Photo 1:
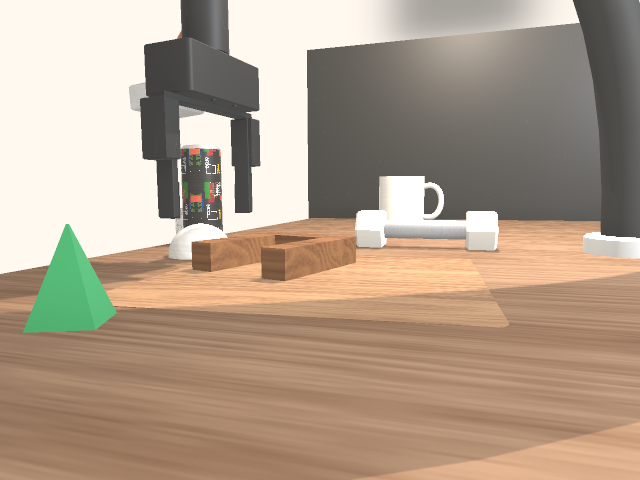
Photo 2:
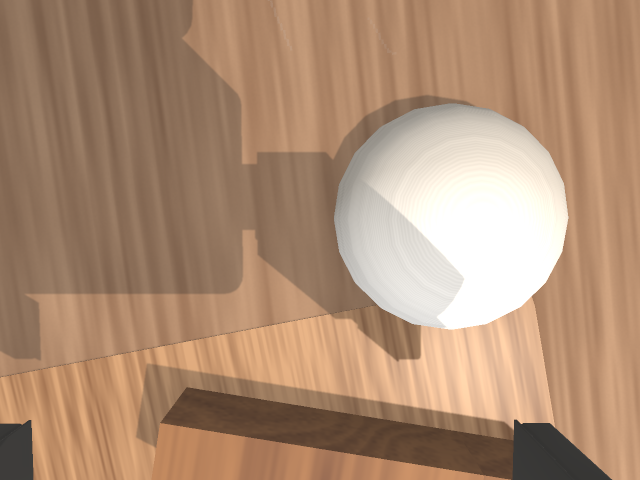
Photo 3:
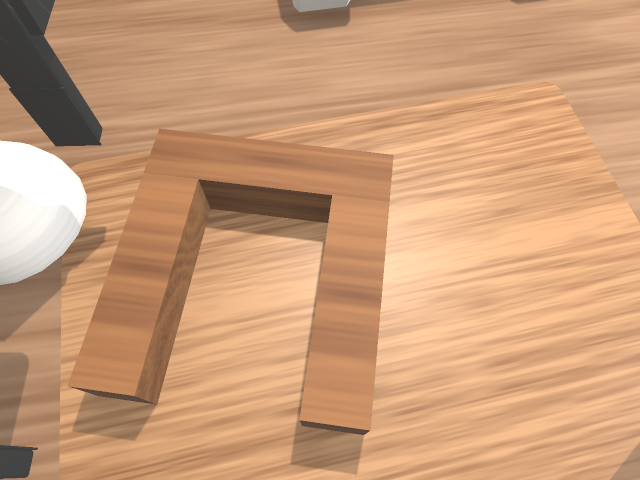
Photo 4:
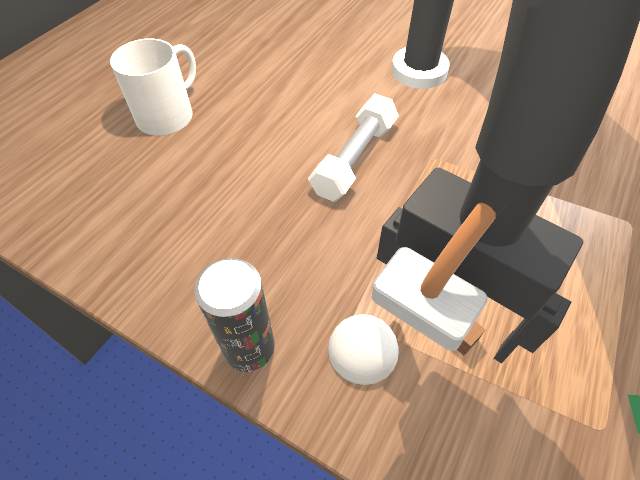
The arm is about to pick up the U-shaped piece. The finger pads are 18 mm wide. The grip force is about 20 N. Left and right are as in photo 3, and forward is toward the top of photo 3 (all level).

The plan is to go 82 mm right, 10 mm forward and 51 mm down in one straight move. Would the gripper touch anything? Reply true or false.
true
